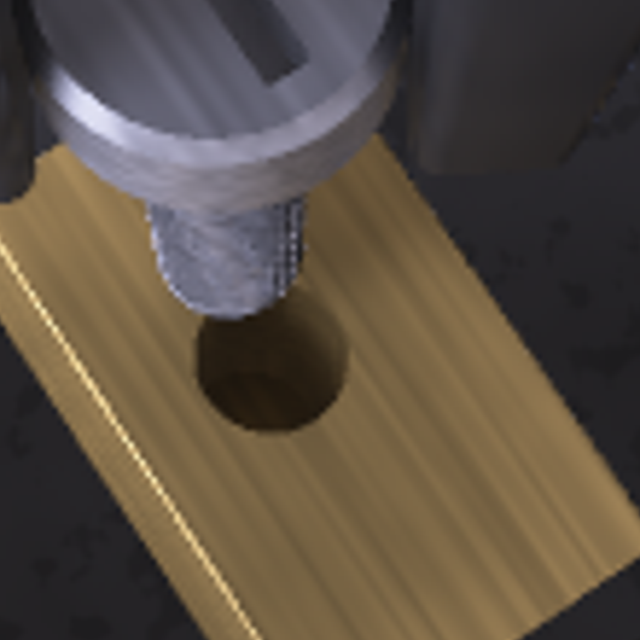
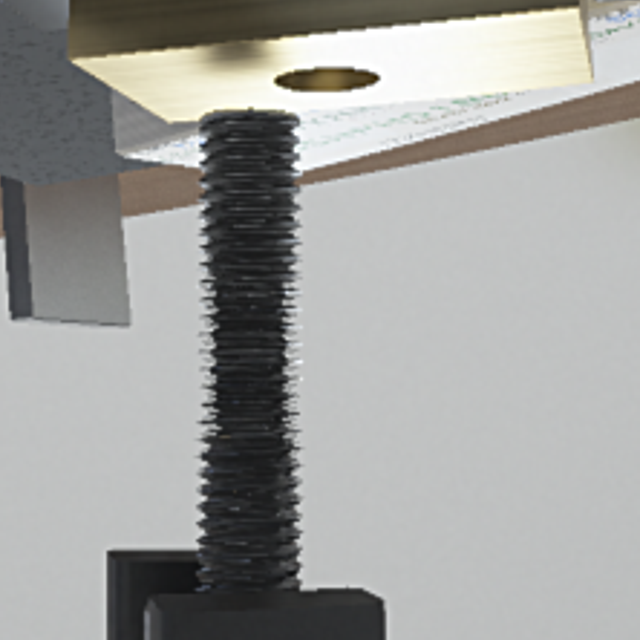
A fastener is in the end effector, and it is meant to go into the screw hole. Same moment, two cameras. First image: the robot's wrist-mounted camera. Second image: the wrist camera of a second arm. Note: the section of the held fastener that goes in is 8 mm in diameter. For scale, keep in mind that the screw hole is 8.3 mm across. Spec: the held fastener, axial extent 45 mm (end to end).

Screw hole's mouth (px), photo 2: (327, 80)
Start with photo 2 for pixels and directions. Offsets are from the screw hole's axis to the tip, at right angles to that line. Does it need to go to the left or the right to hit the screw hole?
right
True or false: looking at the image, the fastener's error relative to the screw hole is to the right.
False
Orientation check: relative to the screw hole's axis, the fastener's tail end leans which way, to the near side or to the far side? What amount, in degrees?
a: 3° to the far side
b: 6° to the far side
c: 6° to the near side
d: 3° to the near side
a
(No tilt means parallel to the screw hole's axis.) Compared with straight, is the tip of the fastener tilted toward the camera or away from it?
The tip is tilted 3° toward the camera.
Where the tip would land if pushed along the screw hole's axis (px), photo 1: (227, 257)
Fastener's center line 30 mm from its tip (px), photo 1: (219, 80)
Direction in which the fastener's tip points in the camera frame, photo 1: [0.09, 0.31, 0.95]
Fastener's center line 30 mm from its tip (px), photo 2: (249, 515)
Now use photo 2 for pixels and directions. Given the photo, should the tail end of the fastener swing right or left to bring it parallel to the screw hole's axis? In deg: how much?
Right, 1°
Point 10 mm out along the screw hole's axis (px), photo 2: (331, 210)
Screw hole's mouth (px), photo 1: (271, 357)
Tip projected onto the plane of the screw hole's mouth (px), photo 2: (249, 84)
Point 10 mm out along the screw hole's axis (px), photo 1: (282, 318)
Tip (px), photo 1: (229, 246)
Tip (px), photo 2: (250, 116)
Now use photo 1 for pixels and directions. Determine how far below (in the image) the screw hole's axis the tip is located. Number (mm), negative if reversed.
-5
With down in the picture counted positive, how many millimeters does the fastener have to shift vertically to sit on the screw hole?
5 mm
